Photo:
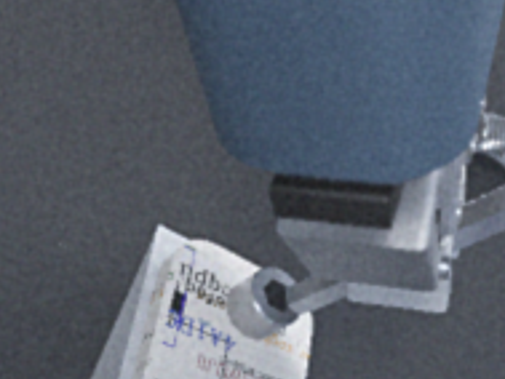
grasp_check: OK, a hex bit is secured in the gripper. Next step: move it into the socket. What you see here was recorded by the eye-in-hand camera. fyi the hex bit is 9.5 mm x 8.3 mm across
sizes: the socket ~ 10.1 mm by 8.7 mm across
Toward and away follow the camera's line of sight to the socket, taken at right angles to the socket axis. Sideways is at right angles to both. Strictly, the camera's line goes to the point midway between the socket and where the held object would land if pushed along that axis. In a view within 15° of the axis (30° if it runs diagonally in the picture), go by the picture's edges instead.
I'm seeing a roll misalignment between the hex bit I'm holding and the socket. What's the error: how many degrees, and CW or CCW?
11° CW

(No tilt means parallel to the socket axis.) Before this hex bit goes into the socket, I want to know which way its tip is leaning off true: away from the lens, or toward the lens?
Toward the lens

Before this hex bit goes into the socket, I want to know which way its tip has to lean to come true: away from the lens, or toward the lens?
Away from the lens

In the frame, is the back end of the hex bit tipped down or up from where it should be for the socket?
down

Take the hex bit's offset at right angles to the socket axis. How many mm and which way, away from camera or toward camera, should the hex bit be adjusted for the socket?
2.9 mm toward the camera.

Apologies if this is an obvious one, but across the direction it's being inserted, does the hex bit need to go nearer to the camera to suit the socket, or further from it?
nearer

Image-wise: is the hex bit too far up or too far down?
Too far down

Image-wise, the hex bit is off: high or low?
Low
